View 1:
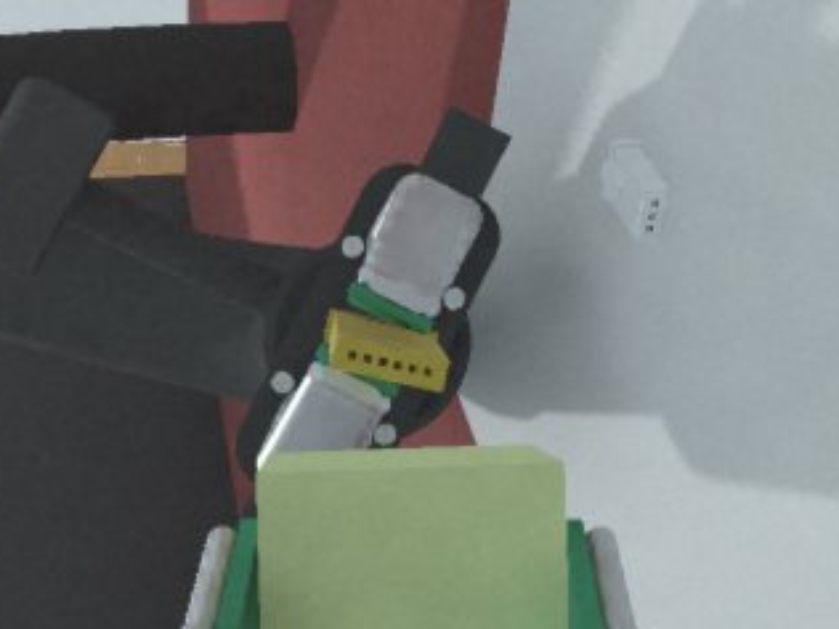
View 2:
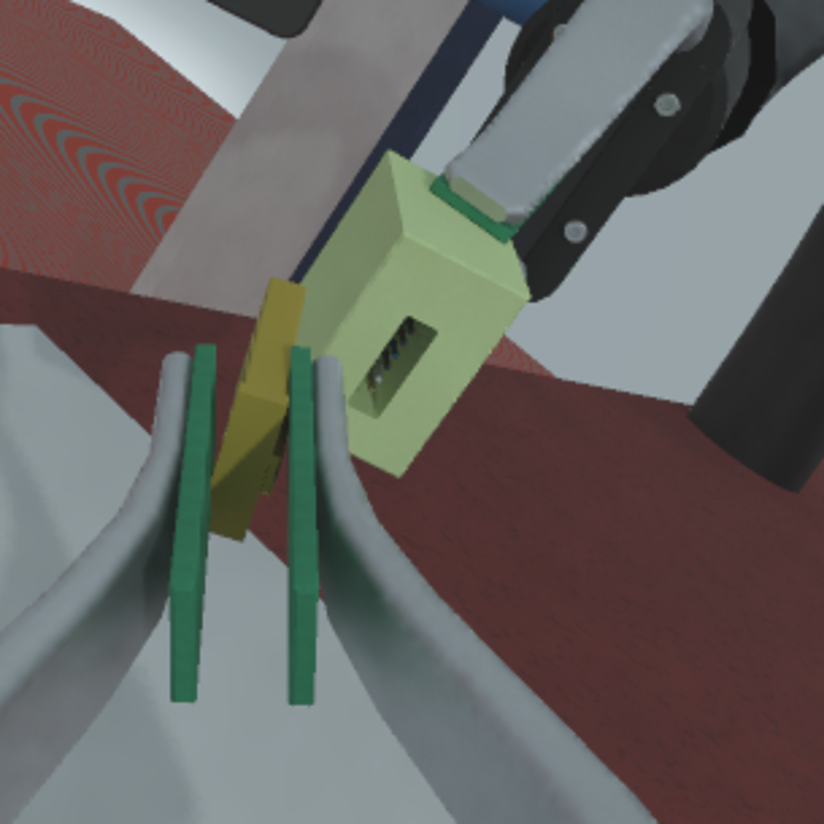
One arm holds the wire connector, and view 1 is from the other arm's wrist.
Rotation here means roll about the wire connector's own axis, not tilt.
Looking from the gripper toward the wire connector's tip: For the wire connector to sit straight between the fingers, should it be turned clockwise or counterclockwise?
Counterclockwise

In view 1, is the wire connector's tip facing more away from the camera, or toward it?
Toward

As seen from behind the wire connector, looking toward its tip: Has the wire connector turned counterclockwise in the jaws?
No

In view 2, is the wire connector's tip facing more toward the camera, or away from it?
Away

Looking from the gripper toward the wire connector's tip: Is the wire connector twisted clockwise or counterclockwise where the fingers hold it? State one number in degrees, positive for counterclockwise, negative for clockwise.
-15

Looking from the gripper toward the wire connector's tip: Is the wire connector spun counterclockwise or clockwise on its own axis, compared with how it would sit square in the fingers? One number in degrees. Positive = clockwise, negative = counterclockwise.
+15
